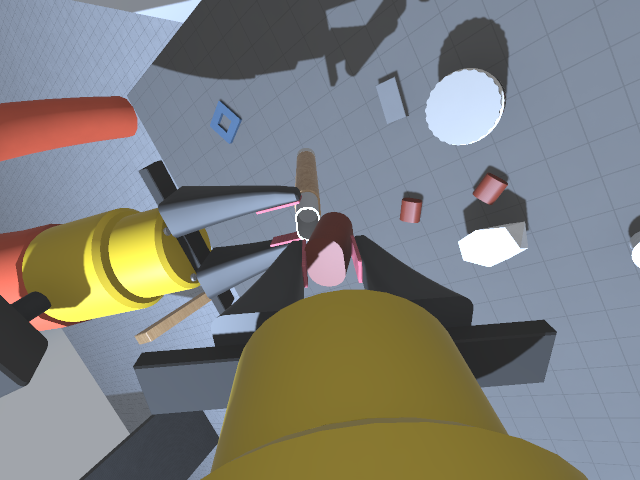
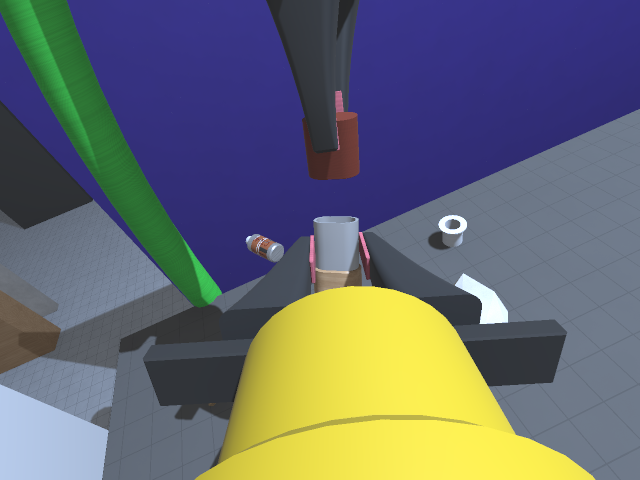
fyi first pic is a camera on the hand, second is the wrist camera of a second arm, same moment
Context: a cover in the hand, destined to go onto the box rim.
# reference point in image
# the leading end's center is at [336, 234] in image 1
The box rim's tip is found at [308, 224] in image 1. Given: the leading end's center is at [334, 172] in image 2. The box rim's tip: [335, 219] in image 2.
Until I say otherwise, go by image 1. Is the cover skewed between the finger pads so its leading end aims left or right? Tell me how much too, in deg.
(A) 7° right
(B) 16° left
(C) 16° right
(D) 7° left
C

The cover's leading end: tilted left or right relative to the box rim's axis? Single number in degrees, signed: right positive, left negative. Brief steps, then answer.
Leading end at [336, 234]
20 mm back along its center line: [328, 255]
If it were straight, that would be at [340, 254]
The difference has a component of 11.8 px left
At about 2.19 px/mm, that's 11.8 / 2.19 = 5.4 mm
Its back end leans asin(5.4 / 20) = 16° that way, so its leading end points right
Answer: 16

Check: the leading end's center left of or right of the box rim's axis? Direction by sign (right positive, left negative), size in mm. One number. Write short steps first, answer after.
Leading end at [336, 234], box rim at [308, 224]
Gap along the axis ≈ 20.3 mm
Pushed straight on, it lands at [333, 217]
Its miss has a component of 25.9 px right
Scale that way ≈ 1.78 px/mm
Offset = 25.9 / 1.78 = 14.6 mm
Answer: 14.6

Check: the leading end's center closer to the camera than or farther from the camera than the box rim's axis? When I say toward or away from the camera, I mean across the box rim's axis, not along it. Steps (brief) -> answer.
Image 1: leading end at [336, 234], box rim at [308, 224]
Image 2: leading end at [334, 172], box rim at [335, 219]
Let g be the gap along the axis, d the offset away from image 1's camera, and s the offset to the right in image 1
s ≈ 14.5 mm
In image 1 it looks 5.4 mm out along the axis: 0.44 g + 0.89 d - 0.08 s = 5.4
In image 2 it looks 23.1 mm out along the axis: 0.97 g - 0.04 d + 0.23 s = 23.1
Solving: g = 20.3 mm, d = -2.6 mm
Answer: closer

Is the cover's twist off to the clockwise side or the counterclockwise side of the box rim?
counterclockwise

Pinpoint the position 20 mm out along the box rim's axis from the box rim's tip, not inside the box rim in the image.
[308, 241]

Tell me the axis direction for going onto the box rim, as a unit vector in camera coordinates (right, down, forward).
[-0.04, -0.48, 0.88]

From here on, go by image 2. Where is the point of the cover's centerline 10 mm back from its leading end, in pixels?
[332, 153]

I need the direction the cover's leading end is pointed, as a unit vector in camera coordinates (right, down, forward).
[0.10, 0.84, 0.53]

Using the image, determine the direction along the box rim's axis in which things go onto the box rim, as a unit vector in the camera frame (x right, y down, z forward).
[0.04, 0.96, 0.29]

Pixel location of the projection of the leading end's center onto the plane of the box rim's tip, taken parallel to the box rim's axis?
[335, 213]

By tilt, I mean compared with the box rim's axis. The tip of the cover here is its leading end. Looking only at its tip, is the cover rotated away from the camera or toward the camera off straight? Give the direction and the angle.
Away from the camera, 15°

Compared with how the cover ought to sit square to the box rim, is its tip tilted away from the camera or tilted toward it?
Away from the camera
